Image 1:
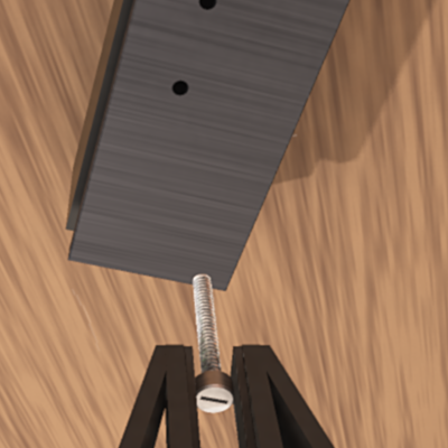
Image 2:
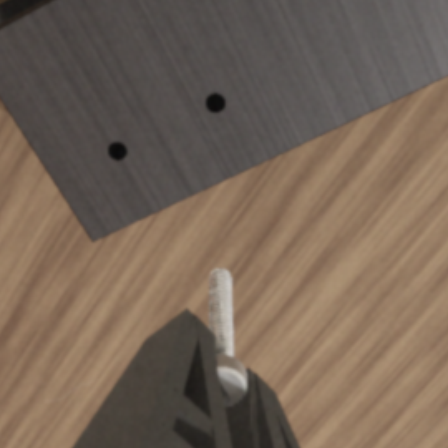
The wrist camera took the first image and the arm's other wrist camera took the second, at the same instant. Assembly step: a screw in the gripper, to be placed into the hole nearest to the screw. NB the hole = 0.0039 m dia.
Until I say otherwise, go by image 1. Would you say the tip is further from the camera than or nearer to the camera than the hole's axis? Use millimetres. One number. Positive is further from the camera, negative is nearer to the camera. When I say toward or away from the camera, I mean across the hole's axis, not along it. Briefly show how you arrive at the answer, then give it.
Image 1: tip at (201, 280), hole at (180, 88)
Image 2: tip at (220, 277), hole at (215, 103)
Let g be the gap along the axis, d the offset away from image 1's camera, and s the offset to the right in image 1
s ≈ 0.4 mm
In image 1 it looks 31.1 mm out along the axis: 0.45 g + 0.9 d = 31.1
In image 2 it looks 22.5 mm out along the axis: 0.35 g - 0.7 d - 0.63 s = 22.5
Solving: g = 67.1 mm, d = 1.0 mm
Final answer: 1.0
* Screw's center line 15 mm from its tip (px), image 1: (208, 345)
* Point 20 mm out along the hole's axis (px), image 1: (184, 130)
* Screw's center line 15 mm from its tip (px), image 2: (220, 338)
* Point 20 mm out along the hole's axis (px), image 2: (215, 145)
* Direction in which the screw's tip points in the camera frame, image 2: [0.00, -0.56, 0.83]
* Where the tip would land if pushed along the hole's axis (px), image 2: (217, 97)
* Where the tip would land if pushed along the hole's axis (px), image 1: (182, 92)
